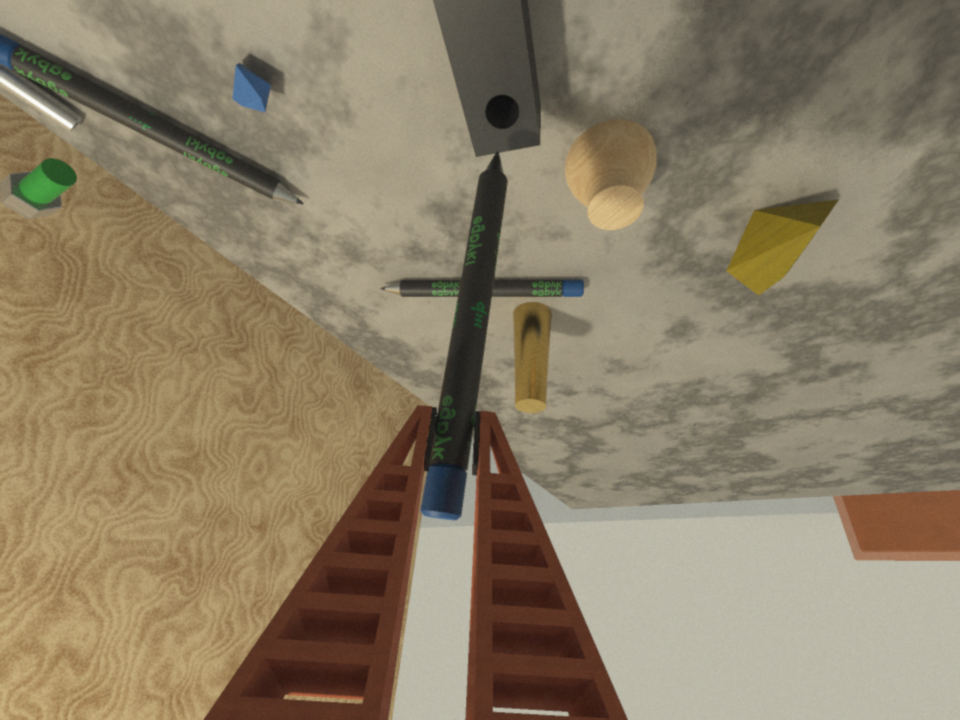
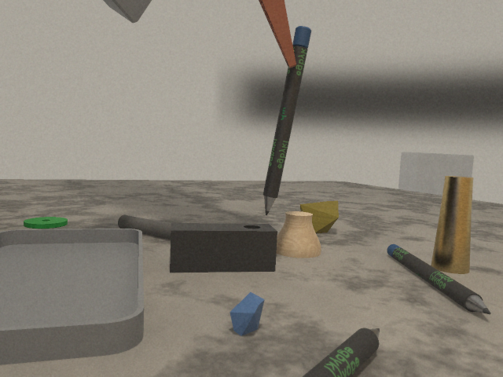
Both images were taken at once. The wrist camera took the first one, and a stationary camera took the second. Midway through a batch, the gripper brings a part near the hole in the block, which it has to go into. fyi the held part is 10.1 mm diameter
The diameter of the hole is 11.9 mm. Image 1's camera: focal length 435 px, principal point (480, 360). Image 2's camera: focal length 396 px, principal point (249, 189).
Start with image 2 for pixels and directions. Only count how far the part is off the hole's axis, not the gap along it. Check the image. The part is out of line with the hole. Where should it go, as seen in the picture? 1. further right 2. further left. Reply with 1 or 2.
2

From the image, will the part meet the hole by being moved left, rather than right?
Yes

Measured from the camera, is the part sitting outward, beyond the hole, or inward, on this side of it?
Inward

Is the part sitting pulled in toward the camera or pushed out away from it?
Pulled in toward the camera, 1.1 mm.

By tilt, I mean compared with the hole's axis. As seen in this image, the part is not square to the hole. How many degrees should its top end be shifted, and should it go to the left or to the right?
8.2 degrees, to the left

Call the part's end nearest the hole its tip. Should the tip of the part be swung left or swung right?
It should be swung right.

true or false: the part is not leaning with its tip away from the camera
false

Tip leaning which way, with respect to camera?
Away from the camera.

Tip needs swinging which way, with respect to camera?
Toward the camera.
